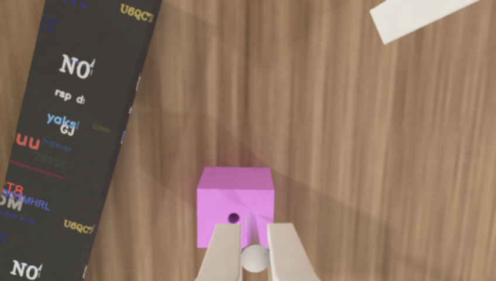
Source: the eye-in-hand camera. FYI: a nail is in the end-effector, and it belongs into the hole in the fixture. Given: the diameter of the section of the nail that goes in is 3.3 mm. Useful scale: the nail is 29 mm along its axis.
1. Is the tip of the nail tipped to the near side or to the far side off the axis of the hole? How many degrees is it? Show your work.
If it were straight, the nail would be seen about 22° from end-on
It's seen about 23° from end-on
Its back end leans 23 - 22 = 1° to the far side, so its tip points to the near side
=> Near side, 1°
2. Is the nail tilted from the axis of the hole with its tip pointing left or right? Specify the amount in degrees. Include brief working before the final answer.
Tip at (250, 212)
20 mm back along its center line: (253, 241)
If it were straight, that would be at (250, 241)
The difference has a component of 2.6 px right
At about 3.78 px/mm, that's 2.6 / 3.78 = 0.7 mm
Its back end leans asin(0.7 / 20) = 2° that way, so its tip points left
=> Left, 2°
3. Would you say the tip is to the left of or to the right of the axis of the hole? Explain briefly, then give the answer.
Tip at (250, 212), hole at (233, 218)
Gap along the axis ≈ 1.4 mm
Pushed straight in, it lands at (250, 210)
Its miss has a component of 16.0 px right
Scale that way ≈ 3.16 px/mm
Offset = 16.0 / 3.16 = 5.1 mm
=> Right
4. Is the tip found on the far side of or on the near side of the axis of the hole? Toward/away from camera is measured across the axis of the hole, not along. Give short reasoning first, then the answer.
Tip at (250, 212), hole at (233, 218)
Gap along the axis ≈ 1.4 mm
Pushed straight in, it lands at (250, 210)
Its miss has a component of 8.5 px to the near side
Scale that way ≈ 2.97 px/mm
Offset = 8.5 / 2.97 = 2.9 mm
=> Near side
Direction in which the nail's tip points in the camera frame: [-0.04, -0.22, 0.98]
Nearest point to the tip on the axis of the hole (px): (233, 220)
